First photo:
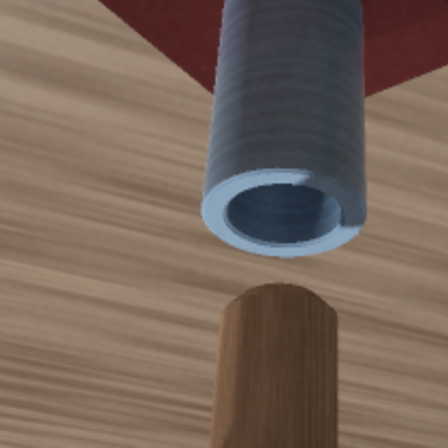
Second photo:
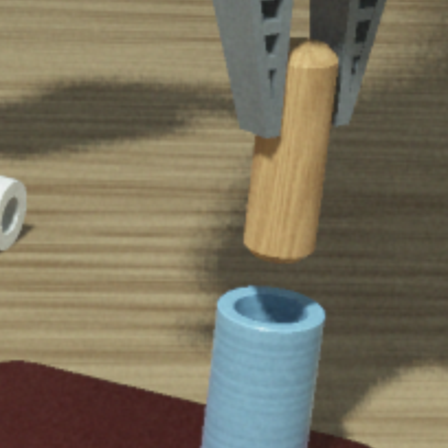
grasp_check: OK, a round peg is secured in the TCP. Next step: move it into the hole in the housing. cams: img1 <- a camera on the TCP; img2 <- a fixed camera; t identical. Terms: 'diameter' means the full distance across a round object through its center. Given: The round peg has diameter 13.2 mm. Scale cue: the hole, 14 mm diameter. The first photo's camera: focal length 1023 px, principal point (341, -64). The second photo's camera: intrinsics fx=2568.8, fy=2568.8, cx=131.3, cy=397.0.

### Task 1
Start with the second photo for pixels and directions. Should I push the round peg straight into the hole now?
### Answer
Yes. It's lined up and straight, so guide it straight in.
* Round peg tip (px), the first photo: (280, 302)
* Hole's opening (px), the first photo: (284, 217)
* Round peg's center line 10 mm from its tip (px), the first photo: (276, 392)
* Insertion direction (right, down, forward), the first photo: [0.00, -0.70, 0.72]
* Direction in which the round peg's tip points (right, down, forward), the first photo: [0.00, -0.69, 0.72]
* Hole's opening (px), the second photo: (271, 307)
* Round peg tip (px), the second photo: (277, 253)
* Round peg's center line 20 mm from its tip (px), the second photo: (290, 151)
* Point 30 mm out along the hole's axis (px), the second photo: (290, 156)
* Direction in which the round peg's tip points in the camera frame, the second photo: [-0.09, 0.90, 0.43]
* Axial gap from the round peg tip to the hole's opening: 10.9 mm
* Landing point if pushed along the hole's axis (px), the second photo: (271, 307)
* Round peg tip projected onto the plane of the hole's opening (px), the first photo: (284, 217)
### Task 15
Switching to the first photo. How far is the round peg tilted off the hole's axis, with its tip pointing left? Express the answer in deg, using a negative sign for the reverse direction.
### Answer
0
